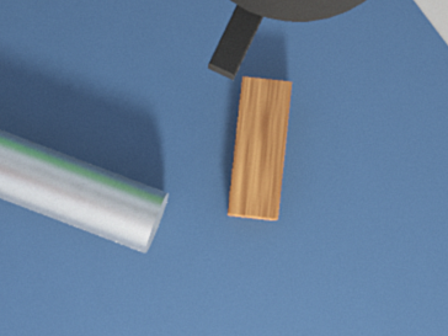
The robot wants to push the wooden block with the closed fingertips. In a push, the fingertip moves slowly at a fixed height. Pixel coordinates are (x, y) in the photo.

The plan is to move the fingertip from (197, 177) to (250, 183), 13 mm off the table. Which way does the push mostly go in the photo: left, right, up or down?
right

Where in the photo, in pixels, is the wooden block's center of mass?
(259, 149)

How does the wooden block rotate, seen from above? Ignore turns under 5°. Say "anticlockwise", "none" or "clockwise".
anticlockwise
